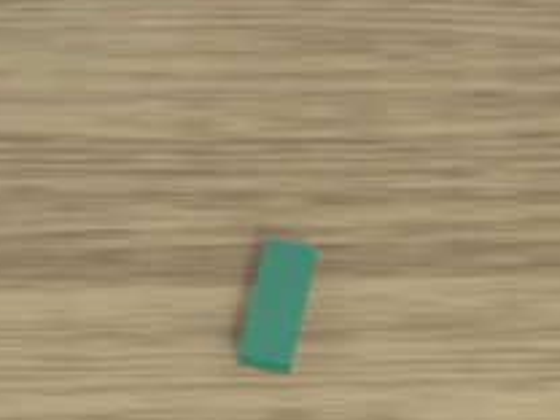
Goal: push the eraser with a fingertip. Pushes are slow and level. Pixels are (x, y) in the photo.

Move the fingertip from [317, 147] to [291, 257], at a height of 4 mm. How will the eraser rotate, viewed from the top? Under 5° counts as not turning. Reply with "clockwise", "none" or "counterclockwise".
none
